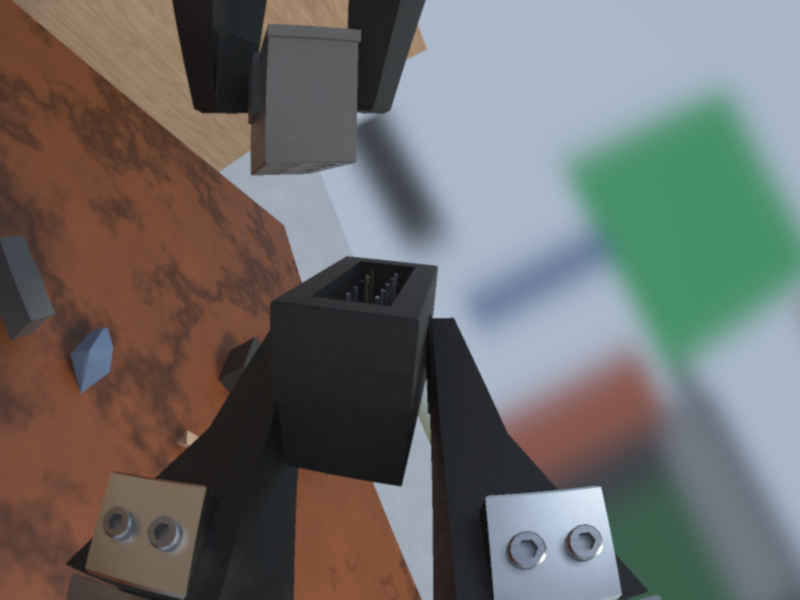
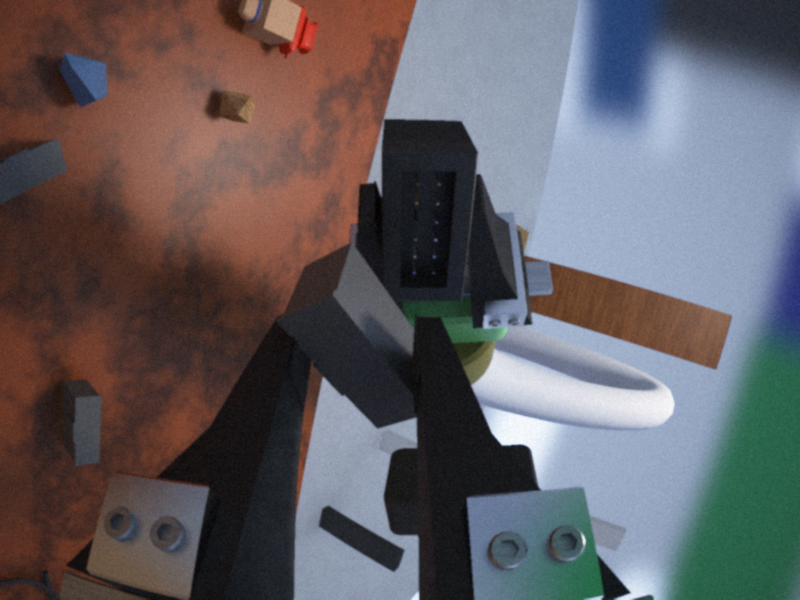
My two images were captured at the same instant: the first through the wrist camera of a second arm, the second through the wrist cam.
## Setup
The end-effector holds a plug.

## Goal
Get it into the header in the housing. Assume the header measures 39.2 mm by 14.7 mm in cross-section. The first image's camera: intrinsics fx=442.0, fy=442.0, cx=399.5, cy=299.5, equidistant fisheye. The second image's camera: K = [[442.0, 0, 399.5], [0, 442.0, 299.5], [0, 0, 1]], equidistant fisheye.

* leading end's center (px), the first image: (292, 170)
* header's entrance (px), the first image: (372, 278)
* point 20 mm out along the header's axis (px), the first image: (379, 187)
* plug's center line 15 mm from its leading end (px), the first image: (293, 96)
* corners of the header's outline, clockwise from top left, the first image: (310, 296), (360, 260), (415, 266), (391, 306)
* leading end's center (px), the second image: (369, 309)
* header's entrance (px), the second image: (426, 233)
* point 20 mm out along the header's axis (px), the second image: (430, 272)
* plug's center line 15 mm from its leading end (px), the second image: (362, 349)
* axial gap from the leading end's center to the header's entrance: 22.5 mm
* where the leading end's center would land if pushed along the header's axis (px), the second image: (373, 262)
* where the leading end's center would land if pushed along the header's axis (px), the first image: (288, 281)
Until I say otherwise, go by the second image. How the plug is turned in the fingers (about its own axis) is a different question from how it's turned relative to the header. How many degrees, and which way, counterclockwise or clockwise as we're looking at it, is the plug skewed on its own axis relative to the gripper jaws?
31 degrees counterclockwise
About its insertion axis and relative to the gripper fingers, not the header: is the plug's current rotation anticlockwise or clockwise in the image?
anticlockwise
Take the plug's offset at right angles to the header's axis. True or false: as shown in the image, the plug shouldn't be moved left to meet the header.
True
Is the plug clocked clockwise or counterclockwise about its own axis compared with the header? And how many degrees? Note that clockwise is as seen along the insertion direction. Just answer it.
31° counterclockwise
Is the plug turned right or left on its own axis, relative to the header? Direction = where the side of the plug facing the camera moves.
left
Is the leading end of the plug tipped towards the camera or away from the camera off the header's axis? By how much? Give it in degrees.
1° away
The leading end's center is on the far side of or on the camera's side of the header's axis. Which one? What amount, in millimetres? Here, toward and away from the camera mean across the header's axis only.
10.0 mm to the far side
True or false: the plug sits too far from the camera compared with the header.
True
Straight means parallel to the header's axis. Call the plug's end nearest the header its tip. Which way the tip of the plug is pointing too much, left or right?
It points too much to the right.
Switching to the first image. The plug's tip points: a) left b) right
b
